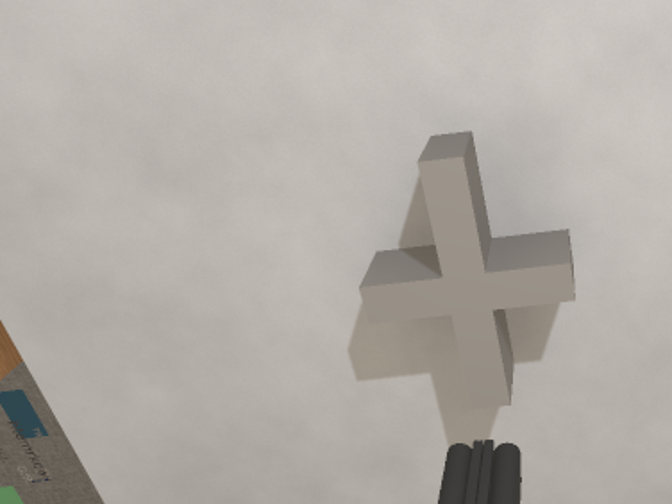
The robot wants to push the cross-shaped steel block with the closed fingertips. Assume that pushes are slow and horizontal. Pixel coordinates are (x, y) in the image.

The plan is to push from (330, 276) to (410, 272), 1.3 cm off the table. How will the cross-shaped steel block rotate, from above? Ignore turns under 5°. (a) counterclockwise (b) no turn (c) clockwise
b
